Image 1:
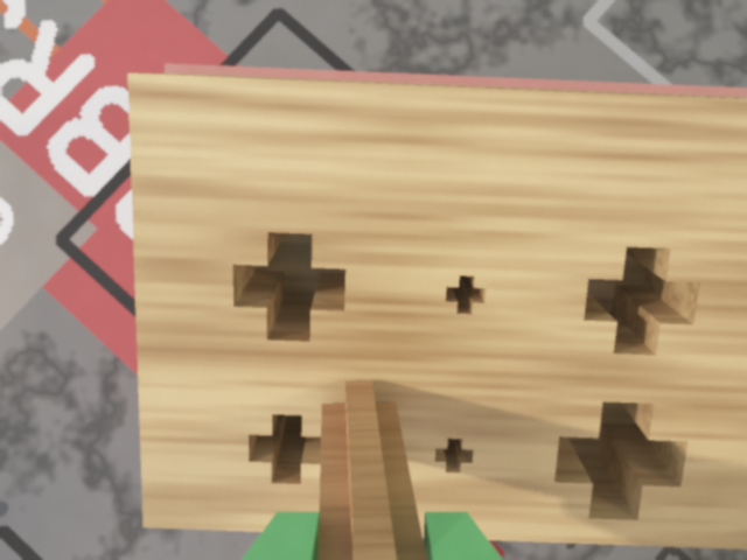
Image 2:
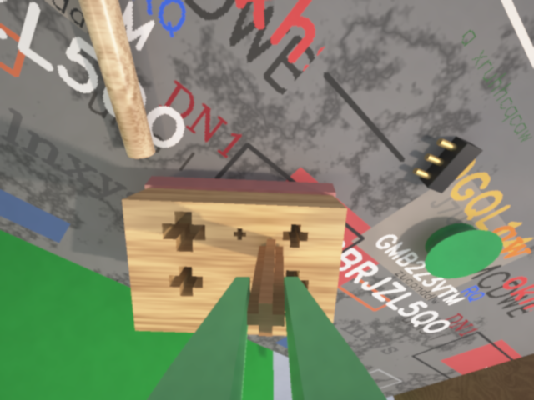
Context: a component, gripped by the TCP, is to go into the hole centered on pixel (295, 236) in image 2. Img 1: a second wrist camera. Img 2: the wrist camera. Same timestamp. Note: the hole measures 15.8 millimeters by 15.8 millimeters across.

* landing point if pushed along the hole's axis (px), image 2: (271, 248)
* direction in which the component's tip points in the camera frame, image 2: [0.05, -0.25, 0.97]
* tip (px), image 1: (358, 415)

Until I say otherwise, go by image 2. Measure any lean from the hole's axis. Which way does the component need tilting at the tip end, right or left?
Left

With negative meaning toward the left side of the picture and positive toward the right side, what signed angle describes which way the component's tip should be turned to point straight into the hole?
-3°
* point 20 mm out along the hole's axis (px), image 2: (299, 250)
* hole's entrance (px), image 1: (286, 449)
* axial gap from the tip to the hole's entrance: 2 mm

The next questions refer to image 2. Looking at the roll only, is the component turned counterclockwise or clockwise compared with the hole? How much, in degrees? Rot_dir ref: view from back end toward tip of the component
counterclockwise, 2°

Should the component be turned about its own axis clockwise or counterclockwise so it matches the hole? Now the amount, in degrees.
clockwise, 2°
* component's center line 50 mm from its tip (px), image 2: (267, 299)

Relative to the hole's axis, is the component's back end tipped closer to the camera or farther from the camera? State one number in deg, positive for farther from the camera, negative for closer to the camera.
0

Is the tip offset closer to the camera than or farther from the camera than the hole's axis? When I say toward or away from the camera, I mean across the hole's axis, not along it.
farther

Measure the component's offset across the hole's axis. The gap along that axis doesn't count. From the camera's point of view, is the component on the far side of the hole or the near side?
The far side
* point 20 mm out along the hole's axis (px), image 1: (275, 499)
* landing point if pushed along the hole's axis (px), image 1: (358, 411)
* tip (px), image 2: (271, 249)

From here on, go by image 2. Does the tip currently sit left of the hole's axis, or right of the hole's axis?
left
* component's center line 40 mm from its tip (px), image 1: (368, 523)
